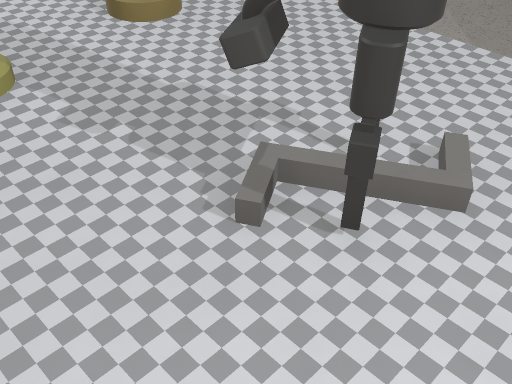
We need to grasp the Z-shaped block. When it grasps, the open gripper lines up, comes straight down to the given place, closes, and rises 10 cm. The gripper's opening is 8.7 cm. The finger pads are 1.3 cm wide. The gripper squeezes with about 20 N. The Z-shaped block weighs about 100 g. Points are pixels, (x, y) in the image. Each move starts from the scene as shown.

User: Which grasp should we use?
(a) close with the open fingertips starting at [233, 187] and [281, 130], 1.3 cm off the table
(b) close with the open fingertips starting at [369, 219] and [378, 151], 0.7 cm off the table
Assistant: (b)
